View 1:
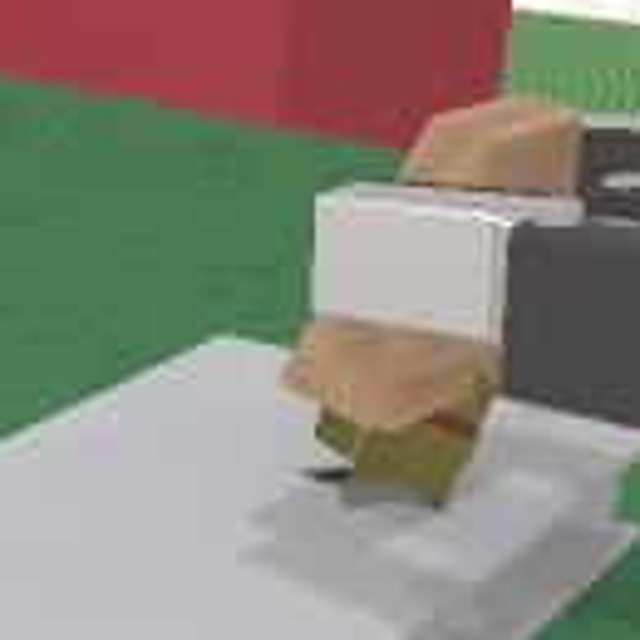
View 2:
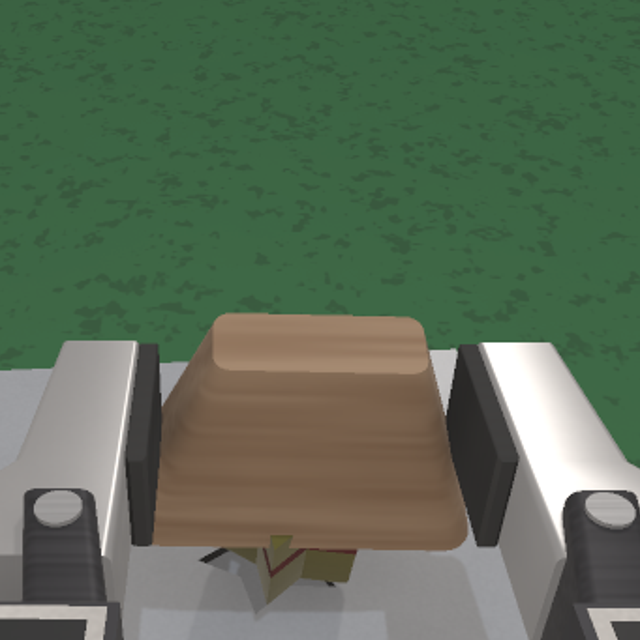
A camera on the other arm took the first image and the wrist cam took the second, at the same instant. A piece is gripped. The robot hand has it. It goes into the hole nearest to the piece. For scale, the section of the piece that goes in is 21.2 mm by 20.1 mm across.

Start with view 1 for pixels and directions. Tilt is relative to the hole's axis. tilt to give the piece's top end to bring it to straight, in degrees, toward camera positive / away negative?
-4°
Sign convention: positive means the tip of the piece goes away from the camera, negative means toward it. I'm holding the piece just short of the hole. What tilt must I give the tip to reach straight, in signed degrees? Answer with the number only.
-4
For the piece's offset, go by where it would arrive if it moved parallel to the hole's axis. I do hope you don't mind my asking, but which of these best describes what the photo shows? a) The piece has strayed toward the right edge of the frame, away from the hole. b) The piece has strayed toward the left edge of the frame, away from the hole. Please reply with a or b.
a
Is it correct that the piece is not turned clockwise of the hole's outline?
No
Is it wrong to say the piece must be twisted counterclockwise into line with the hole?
No
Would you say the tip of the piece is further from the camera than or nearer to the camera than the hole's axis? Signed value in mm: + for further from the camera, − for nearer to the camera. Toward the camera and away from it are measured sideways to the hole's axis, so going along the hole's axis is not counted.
2
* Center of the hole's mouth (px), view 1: (381, 482)
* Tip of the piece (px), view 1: (391, 463)
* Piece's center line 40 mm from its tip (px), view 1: (485, 185)
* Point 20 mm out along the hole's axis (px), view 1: (399, 341)
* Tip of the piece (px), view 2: (287, 546)
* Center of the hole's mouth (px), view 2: (270, 555)
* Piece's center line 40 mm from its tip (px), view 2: (312, 390)
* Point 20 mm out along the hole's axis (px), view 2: (276, 468)
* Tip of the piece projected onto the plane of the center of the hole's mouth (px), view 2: (286, 554)
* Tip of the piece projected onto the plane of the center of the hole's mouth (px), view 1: (389, 477)
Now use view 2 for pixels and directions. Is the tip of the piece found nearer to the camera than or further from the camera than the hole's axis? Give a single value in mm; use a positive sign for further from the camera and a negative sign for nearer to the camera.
1
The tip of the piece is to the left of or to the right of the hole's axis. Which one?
Right
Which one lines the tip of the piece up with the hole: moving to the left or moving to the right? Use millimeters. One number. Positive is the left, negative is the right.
2
